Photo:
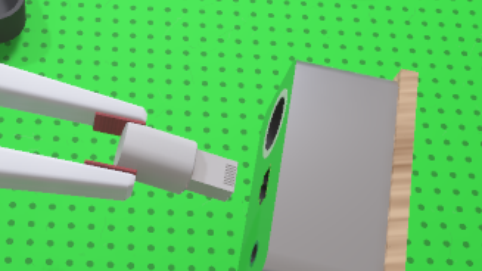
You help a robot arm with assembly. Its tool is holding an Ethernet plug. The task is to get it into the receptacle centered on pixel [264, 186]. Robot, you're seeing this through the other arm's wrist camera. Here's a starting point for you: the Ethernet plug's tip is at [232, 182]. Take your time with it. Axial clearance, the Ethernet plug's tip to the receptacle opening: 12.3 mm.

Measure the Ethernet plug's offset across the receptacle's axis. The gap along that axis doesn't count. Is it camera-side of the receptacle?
Yes.
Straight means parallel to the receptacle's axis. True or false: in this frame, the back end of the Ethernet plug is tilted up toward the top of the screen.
True
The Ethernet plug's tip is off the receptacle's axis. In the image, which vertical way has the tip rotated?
Down
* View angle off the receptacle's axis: 79°
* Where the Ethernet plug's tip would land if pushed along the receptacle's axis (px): [269, 190]
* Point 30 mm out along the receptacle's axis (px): [177, 166]
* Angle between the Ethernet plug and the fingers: 8°
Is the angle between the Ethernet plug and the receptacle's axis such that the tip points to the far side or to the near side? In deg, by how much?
Far side, 9°
